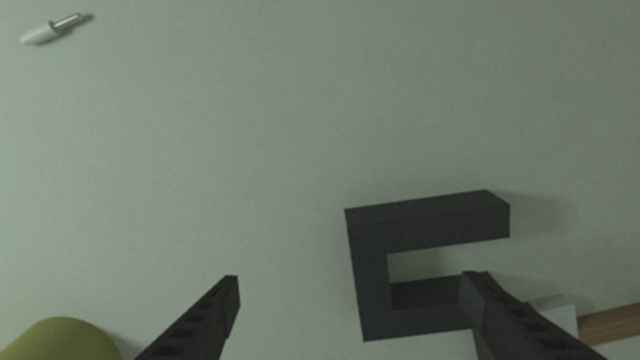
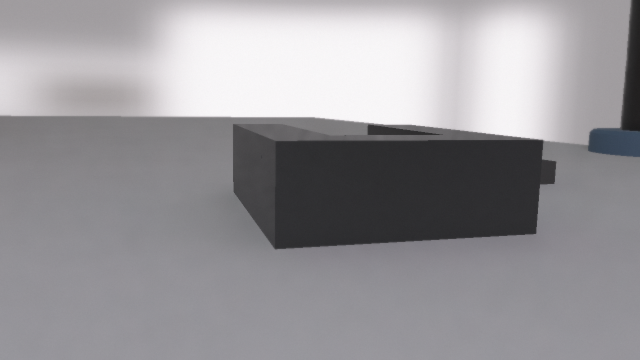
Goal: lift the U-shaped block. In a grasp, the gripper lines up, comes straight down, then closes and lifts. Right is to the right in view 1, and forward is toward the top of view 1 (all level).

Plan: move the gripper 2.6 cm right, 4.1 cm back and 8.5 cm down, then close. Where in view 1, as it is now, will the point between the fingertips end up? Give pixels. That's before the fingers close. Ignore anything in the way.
(375, 268)

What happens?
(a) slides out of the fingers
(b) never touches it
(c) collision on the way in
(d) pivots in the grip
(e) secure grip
e
